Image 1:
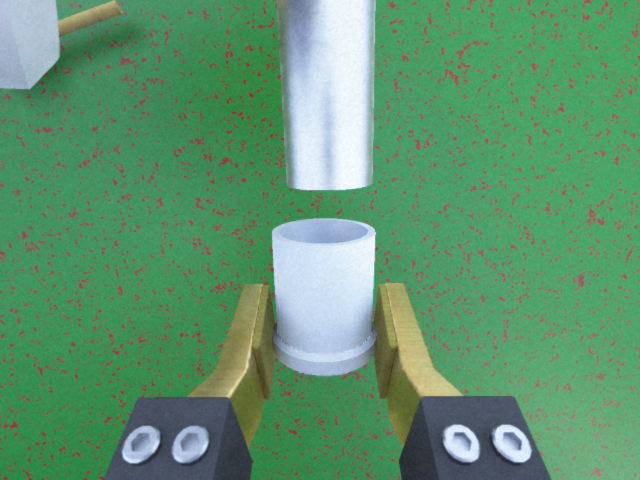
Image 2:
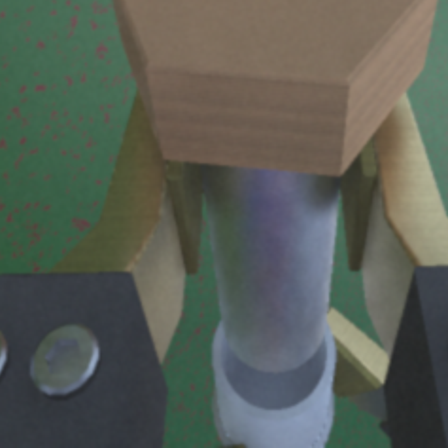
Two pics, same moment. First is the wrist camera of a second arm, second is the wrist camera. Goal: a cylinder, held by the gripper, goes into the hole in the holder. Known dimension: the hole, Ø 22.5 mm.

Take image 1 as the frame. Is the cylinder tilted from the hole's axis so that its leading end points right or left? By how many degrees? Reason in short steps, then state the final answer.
Leading end at (329, 183)
30 mm back along its center line: (326, 48)
If it were straight, that would be at (329, 48)
The difference has a component of 2.3 px left
At about 4.48 px/mm, that's 2.3 / 4.48 = 0.5 mm
Its rear end leans asin(0.5 / 30) = 1° that way, so its leading end points right
Final answer: 1° right
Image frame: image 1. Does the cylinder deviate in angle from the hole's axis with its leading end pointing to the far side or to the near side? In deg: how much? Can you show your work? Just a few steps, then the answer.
If it were straight, the cylinder would be seen about 82° from end-on
It's seen about 82° from end-on
Its rear end leans 82 - 82 = 0°
Final answer: 0°
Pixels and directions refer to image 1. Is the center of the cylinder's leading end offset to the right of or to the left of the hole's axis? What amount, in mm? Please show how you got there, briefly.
Leading end at (329, 183), hole at (323, 230)
Gap along the axis ≈ 11.7 mm
Pushed straight in, it lands at (329, 229)
Its miss has a component of 6.2 px right
Scale that way ≈ 3.9 px/mm
Offset = 6.2 / 3.9 = 1.6 mm
Final answer: 1.6 mm right
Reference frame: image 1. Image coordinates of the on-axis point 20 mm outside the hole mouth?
(322, 149)
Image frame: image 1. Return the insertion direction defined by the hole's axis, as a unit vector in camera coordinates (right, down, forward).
[0.01, 0.96, 0.29]
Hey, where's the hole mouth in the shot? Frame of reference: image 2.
(273, 350)
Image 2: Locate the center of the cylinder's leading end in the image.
(274, 315)
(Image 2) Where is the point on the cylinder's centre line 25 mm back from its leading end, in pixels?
(273, 253)
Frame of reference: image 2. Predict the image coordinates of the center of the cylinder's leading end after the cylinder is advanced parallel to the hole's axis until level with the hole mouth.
(273, 340)
